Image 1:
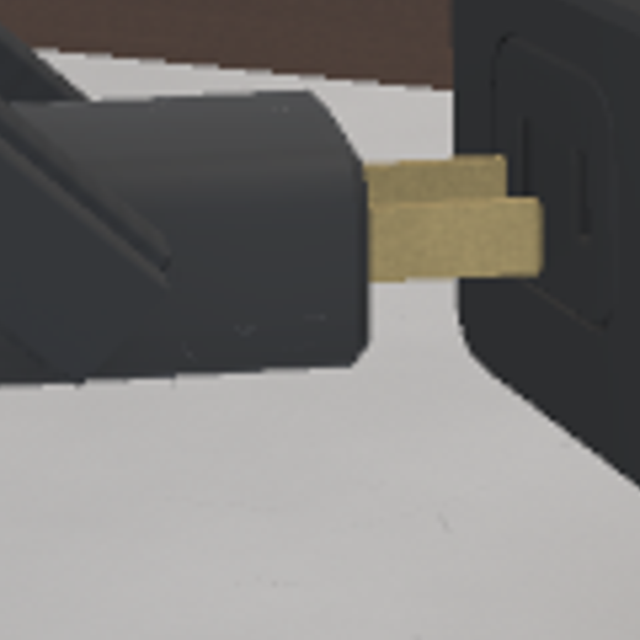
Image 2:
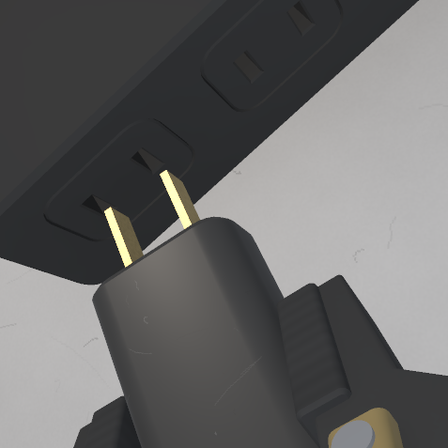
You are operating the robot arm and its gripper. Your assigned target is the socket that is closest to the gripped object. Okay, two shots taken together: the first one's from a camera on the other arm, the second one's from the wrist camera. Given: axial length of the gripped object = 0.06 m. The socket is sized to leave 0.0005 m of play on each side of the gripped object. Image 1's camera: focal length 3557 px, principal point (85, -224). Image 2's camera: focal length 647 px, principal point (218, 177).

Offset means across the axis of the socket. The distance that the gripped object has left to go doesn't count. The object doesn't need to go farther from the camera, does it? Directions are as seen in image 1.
Yes, it does.
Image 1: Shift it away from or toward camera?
Away
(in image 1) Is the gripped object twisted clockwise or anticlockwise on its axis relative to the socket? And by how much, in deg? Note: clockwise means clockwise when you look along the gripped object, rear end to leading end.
clockwise, 2°
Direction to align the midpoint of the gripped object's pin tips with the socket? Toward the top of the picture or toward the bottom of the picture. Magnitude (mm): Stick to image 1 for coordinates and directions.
up, 3 mm
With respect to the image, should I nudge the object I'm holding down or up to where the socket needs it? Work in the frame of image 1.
up
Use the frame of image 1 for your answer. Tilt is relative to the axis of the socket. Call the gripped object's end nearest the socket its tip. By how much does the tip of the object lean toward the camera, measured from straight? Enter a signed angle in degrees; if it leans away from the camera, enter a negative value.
9°
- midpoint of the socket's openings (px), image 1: (551, 179)
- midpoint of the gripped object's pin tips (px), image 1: (522, 213)
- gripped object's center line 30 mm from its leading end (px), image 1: (176, 232)
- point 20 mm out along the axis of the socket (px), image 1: (331, 201)
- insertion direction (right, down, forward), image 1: [0.97, -0.06, 0.25]
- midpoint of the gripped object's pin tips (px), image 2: (143, 194)
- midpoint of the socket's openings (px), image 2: (123, 184)
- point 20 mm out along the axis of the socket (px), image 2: (174, 262)
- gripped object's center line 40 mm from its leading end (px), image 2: (228, 395)
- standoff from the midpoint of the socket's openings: 3 mm
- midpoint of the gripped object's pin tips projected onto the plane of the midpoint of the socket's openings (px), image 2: (135, 183)
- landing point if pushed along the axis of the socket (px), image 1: (557, 209)
